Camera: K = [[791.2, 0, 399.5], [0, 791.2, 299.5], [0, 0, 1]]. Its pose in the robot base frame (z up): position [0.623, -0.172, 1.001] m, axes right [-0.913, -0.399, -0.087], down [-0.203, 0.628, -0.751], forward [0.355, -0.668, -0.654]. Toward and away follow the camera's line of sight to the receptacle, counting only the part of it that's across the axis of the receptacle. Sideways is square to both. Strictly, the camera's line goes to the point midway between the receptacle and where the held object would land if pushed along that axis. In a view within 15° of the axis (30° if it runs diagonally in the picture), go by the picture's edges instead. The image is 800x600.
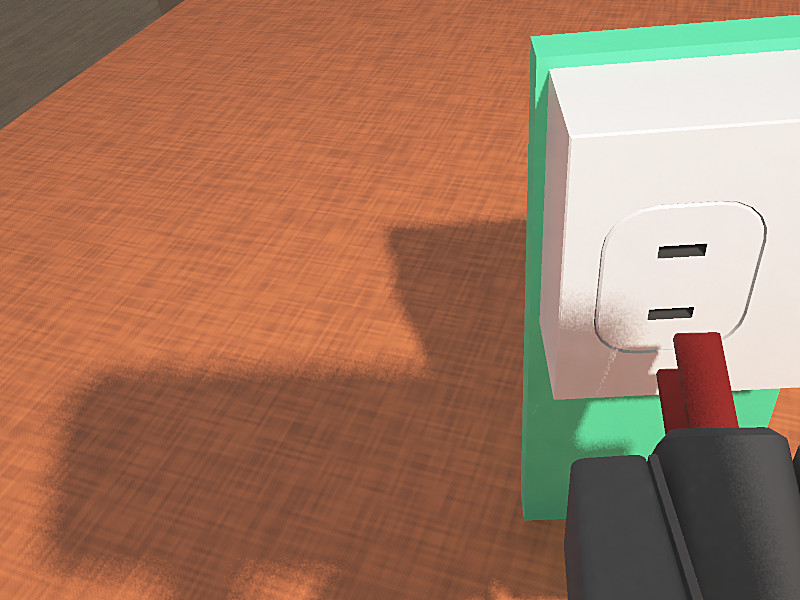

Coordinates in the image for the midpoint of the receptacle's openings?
(676, 283)
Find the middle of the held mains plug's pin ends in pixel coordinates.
(686, 352)
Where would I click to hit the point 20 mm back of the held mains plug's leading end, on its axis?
(708, 483)
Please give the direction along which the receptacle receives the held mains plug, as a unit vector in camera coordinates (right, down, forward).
[0.01, -0.66, 0.75]
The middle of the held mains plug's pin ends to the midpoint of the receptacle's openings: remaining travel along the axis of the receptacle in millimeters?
9.7 mm
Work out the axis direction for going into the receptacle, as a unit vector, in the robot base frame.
[0.39, -0.92, 0.00]
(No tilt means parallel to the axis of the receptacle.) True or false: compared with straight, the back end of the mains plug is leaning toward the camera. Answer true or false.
false
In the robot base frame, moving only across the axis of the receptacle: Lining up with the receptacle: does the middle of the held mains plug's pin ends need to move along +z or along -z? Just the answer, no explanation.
+z
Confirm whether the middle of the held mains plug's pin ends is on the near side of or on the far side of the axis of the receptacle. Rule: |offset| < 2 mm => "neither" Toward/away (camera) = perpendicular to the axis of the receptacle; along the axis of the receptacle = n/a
far side
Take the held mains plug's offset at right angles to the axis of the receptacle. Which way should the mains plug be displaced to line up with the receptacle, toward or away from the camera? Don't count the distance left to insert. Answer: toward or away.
toward
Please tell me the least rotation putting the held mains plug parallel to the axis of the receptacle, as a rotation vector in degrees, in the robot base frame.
[18, 8, 2]
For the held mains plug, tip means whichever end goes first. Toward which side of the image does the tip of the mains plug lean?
Right
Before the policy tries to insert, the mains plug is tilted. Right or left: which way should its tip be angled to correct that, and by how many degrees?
Left, 9 degrees
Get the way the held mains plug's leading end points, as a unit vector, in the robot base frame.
[0.33, -0.88, 0.34]
